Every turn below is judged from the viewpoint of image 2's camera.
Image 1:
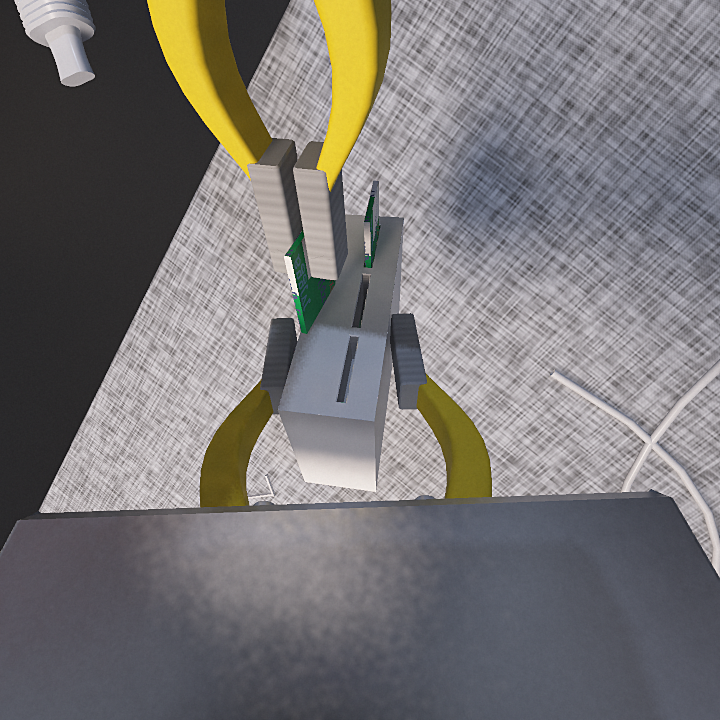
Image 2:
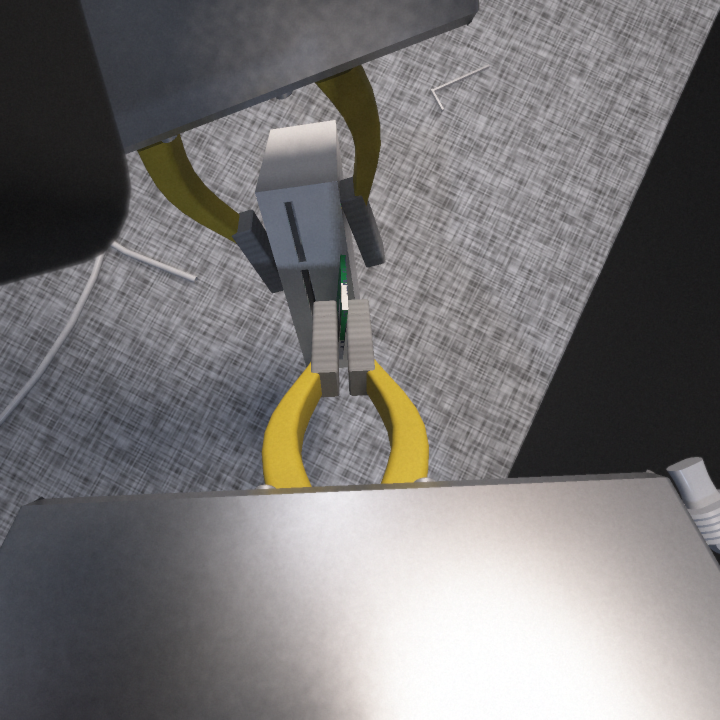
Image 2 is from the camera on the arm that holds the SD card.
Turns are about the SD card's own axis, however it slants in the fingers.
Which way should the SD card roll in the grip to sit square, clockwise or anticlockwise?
Anticlockwise
